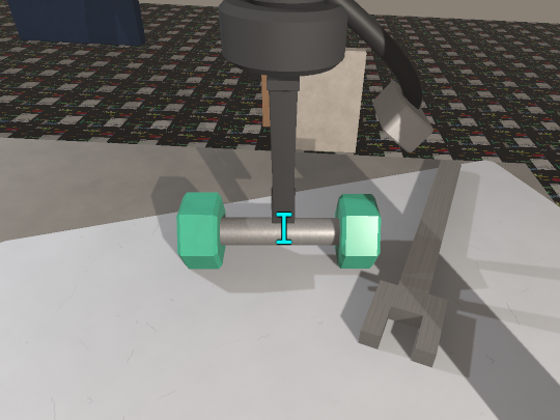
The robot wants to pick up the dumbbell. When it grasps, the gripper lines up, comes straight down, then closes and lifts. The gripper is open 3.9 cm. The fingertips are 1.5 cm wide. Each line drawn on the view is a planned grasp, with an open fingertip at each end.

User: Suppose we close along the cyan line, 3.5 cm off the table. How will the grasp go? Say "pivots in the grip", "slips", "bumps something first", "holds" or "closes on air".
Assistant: slips
